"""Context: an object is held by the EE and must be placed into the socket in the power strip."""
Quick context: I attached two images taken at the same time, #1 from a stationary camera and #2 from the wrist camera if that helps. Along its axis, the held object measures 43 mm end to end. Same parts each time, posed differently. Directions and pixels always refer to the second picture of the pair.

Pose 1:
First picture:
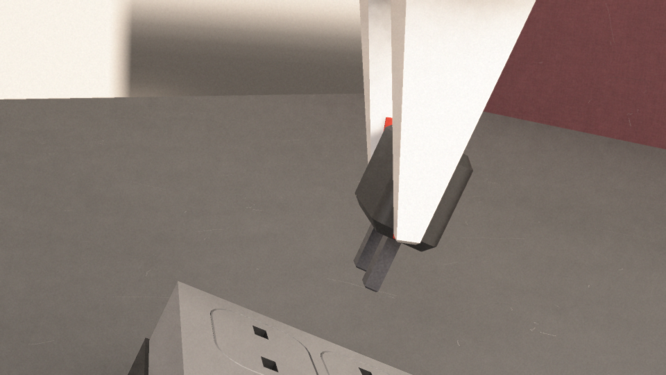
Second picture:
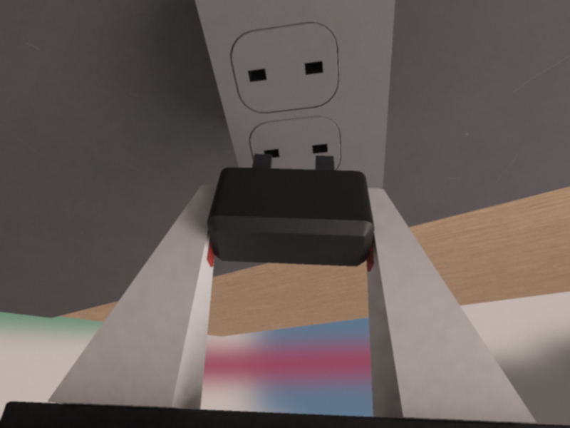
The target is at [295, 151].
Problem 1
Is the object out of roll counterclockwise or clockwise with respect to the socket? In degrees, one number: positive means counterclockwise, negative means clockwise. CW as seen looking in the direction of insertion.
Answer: -8

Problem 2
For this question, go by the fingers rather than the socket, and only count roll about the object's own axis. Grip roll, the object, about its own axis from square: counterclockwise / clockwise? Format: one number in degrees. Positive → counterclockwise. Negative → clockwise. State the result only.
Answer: 0

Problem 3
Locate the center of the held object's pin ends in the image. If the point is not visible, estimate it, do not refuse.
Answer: [293, 158]

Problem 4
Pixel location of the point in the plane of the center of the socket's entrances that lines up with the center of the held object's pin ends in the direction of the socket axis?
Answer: [293, 117]

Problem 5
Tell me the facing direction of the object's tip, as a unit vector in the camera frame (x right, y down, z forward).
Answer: [0.06, -0.71, 0.70]

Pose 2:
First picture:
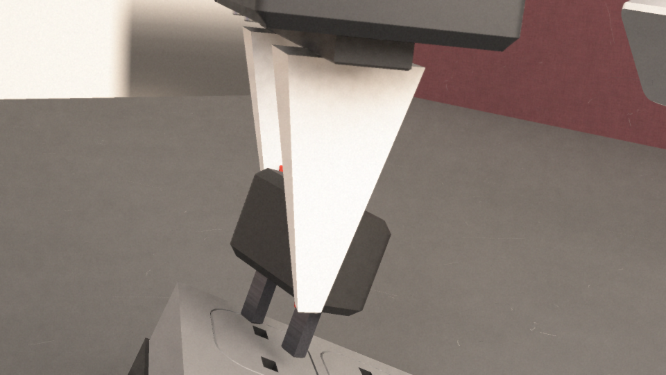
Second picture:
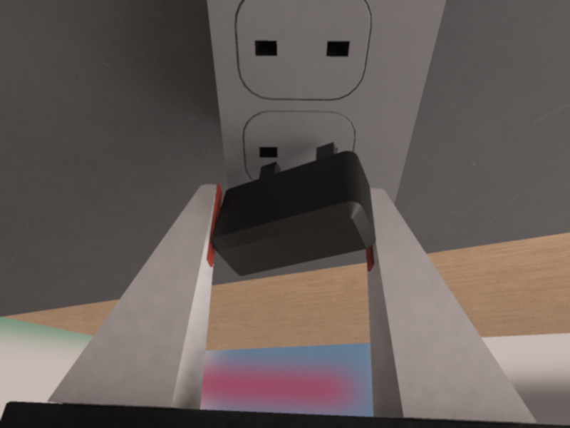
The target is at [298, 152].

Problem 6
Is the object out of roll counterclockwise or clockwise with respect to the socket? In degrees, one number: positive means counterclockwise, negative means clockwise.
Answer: +25

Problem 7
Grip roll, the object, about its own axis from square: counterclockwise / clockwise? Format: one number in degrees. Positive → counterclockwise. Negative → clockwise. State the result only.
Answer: +26

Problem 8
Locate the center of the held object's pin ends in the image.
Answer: [298, 158]

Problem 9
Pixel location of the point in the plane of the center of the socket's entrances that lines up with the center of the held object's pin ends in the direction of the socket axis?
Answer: [298, 152]

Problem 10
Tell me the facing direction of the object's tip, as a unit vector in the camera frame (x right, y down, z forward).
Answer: [0.10, -0.72, 0.69]

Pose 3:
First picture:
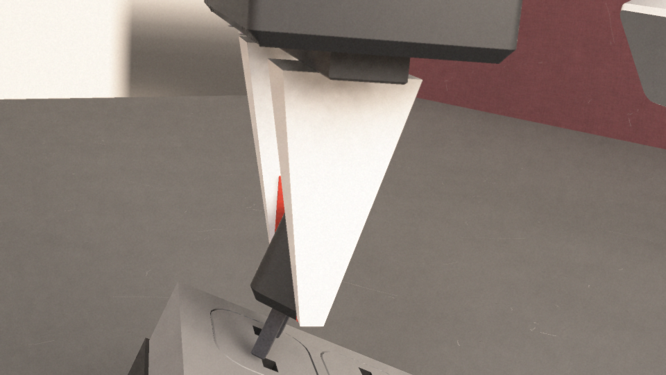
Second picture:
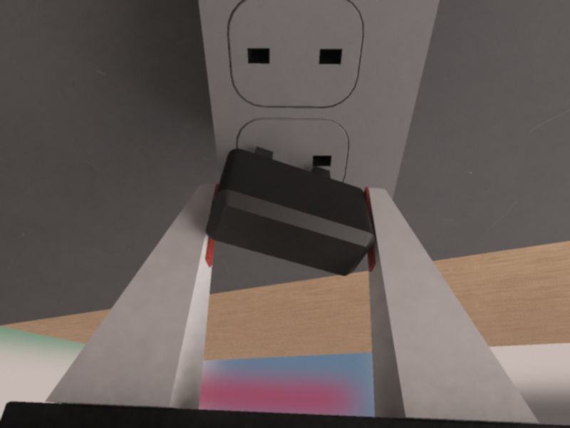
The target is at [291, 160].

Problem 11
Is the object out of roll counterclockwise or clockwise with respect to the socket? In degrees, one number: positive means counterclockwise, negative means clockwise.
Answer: -20

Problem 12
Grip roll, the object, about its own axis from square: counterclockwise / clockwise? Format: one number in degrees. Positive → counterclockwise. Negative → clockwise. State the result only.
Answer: -20

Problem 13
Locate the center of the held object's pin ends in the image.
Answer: [291, 162]

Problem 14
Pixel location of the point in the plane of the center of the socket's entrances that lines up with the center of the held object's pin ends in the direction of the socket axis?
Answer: [291, 160]

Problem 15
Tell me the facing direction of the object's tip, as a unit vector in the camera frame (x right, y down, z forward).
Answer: [0.04, -0.64, 0.77]

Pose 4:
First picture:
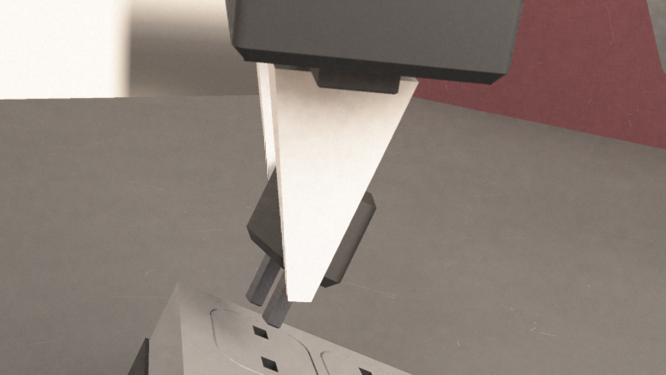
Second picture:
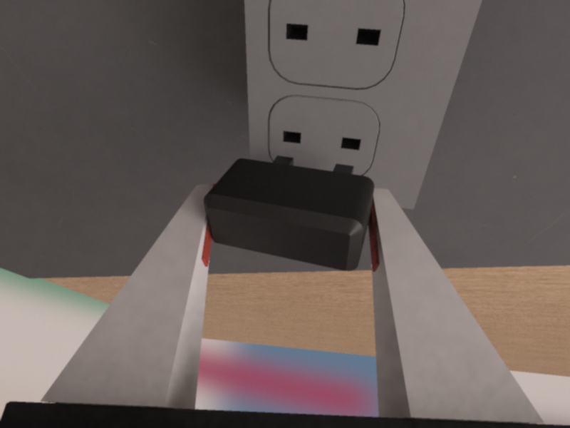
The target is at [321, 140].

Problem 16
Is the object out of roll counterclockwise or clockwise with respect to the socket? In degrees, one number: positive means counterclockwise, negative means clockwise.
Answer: +3

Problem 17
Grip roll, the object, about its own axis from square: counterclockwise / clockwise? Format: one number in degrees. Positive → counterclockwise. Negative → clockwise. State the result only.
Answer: +1

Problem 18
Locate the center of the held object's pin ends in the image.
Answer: [314, 164]

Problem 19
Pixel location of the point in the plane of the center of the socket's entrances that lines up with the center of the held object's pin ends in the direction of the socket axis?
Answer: [317, 152]

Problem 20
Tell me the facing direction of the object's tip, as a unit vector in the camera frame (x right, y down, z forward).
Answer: [0.33, -0.59, 0.74]

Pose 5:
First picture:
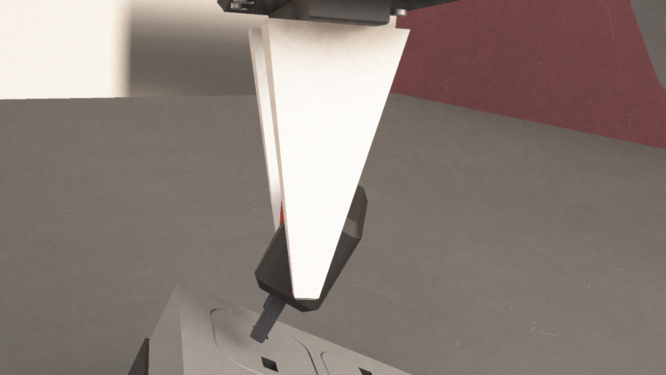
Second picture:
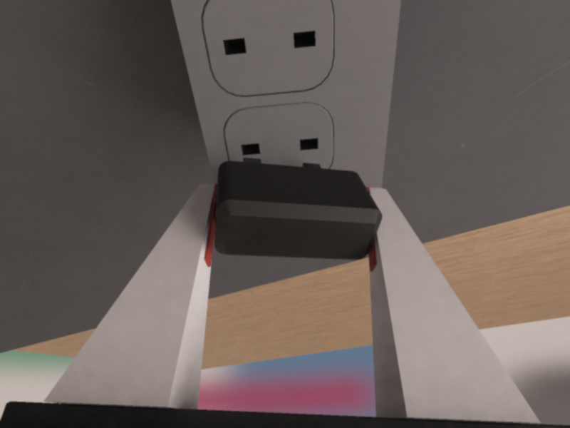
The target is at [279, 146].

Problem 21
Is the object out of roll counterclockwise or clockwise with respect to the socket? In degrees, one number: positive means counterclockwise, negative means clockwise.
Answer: -14

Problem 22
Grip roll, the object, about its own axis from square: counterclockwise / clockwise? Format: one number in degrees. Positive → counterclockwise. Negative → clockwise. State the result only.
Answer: -9

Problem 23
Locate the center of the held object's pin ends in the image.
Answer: [281, 165]

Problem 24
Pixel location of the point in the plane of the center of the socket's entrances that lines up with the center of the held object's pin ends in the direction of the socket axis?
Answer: [280, 155]

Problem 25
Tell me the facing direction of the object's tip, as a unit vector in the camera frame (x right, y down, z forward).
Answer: [-0.11, -0.59, 0.80]
